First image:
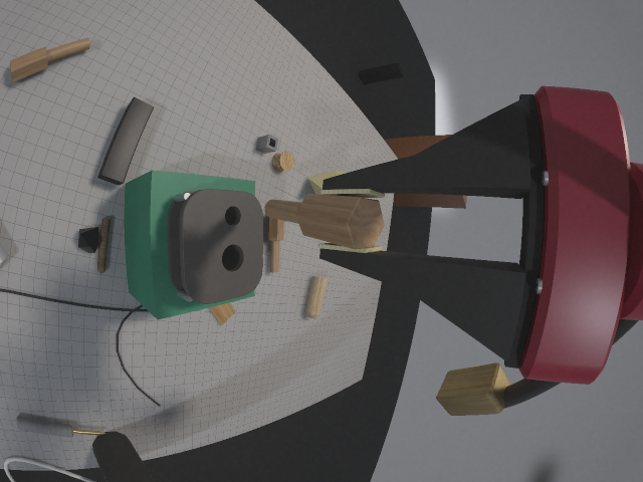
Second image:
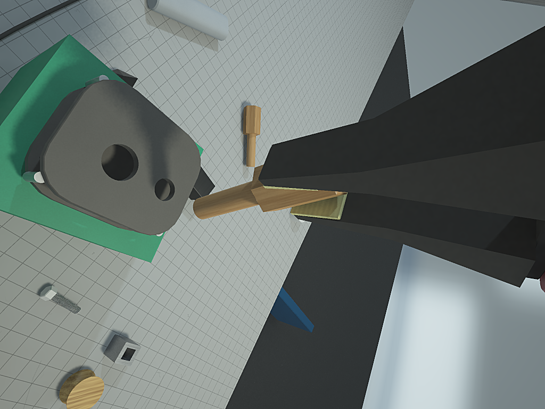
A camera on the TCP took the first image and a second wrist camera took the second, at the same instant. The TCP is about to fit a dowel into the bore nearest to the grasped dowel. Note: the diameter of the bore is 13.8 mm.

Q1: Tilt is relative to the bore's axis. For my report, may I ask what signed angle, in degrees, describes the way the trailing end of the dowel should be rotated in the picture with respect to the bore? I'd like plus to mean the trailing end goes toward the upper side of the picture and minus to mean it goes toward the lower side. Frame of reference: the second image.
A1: -16°
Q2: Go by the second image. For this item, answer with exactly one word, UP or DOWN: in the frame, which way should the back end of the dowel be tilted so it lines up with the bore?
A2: DOWN
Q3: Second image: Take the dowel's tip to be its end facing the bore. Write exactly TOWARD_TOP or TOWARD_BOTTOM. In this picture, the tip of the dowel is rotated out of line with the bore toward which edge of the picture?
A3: TOWARD_BOTTOM
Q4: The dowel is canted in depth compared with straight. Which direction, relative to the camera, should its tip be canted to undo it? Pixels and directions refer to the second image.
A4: Away from the camera
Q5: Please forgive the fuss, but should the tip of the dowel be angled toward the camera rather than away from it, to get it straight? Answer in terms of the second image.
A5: No
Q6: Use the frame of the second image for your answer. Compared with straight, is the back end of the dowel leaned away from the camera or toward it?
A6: Away from the camera
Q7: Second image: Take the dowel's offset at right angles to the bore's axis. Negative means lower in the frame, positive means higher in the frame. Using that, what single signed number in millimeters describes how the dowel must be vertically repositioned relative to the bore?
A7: +9 mm
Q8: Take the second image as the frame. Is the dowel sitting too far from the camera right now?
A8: Yes
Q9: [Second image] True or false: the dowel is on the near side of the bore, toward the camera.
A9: False
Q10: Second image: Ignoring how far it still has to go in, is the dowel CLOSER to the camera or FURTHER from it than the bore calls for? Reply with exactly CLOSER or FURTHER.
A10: FURTHER
